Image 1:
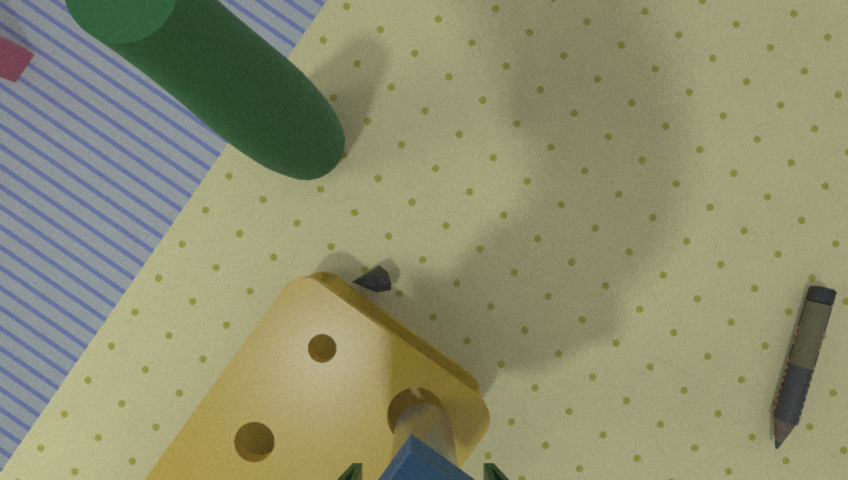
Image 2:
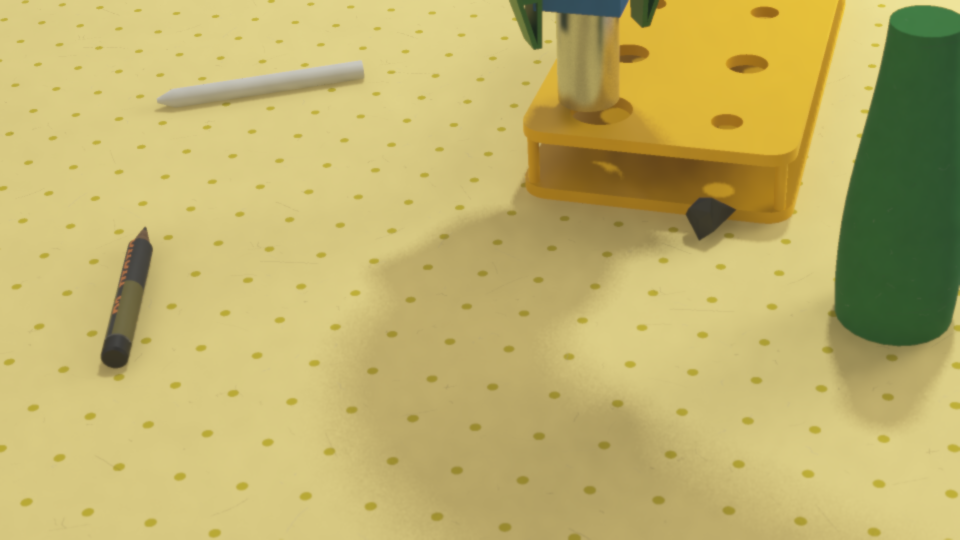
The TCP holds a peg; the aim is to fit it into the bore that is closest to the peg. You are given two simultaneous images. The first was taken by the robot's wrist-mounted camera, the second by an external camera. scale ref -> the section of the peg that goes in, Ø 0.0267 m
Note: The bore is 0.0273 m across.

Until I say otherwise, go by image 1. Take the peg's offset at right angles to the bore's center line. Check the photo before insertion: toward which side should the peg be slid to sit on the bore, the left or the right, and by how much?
The left, 3.9 mm
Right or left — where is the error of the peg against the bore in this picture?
Right
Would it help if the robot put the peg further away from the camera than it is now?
No
